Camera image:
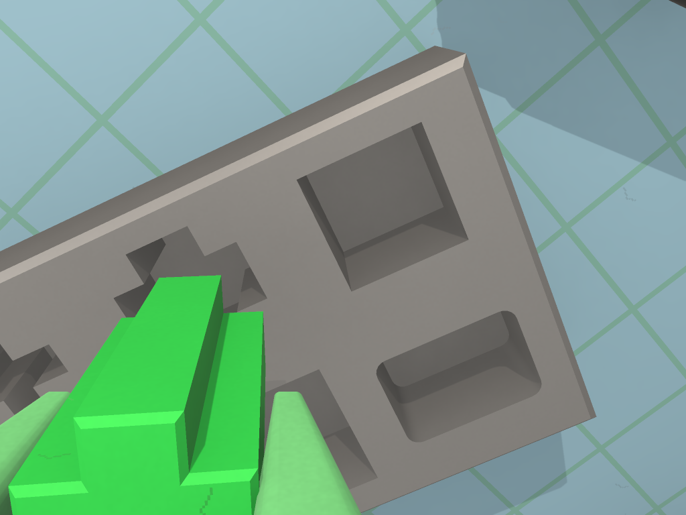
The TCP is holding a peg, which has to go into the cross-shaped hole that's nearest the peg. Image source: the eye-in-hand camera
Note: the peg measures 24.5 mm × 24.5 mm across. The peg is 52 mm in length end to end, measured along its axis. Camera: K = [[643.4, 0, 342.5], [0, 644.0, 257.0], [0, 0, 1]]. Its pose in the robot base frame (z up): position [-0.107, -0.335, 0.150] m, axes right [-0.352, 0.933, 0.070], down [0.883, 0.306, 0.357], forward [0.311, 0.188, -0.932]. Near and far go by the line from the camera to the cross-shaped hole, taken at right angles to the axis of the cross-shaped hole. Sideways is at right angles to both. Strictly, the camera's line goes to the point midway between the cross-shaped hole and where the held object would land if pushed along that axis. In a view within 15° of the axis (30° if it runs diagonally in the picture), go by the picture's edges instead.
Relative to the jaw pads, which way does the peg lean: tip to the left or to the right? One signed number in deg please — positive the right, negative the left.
-6
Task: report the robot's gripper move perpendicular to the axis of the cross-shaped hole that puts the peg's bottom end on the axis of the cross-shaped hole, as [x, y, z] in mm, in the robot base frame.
[0.2, -3.3, 0.0]
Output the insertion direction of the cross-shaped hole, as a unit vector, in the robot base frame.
[0.00, 0.00, -1.00]
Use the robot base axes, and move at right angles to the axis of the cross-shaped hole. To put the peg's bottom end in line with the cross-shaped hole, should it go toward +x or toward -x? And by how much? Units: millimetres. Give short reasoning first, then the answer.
Move to the right ≈ -3.3 mm, along [0.00, 1.00, 0.00]
Move further from the camera ≈ 0.2 mm, along [1.00, 0.00, 0.00]
x: -3.3 × 0.0 + 0.2 × 1.0 = 0.2 mm
=> +x, 0.2 mm
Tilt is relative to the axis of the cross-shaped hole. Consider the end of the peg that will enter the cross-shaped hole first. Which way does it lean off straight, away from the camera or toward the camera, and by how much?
Away from the camera, 7°
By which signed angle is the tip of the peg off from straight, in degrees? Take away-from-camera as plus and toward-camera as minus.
+7°
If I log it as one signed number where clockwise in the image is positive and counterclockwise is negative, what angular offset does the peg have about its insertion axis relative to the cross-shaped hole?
24°
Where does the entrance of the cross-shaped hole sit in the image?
(191, 298)
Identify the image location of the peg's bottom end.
(195, 341)
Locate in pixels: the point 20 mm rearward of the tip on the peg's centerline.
(180, 389)
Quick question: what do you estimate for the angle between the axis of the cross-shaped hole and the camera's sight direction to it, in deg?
26 degrees
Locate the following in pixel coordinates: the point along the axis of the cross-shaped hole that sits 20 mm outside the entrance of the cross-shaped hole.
(173, 346)
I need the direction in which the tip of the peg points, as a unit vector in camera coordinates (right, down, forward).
[-0.11, -0.24, 0.96]
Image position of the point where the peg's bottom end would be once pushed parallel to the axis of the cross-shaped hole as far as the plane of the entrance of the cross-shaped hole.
(207, 302)
